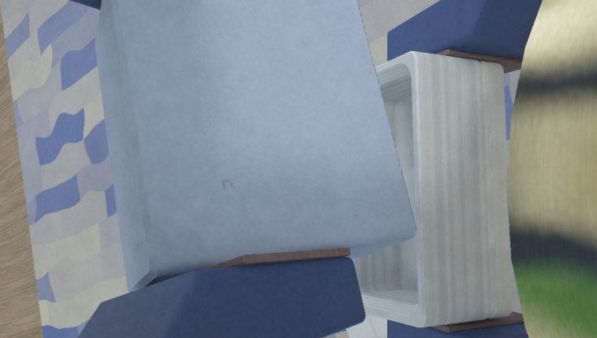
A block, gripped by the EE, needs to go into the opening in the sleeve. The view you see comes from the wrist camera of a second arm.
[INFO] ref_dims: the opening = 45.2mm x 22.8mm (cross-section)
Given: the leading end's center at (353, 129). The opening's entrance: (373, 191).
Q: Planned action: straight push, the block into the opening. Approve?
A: Not yet. Tilt the block's tail end 5.0 degrees toward the top of the picture, pivoting on its leading end. Roll it 13.8 degrees clockwise, as seen from its tail end. Shift the block 11.9 mm toward the bottom of the picture and 12.1 mm to the far side. Then guide it straight in.
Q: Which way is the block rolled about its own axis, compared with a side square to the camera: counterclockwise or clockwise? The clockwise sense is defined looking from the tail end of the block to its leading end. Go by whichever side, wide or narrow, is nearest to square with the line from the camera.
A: counterclockwise
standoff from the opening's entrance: 13.1 mm
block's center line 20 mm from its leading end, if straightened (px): (249, 122)
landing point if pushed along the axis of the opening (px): (413, 132)
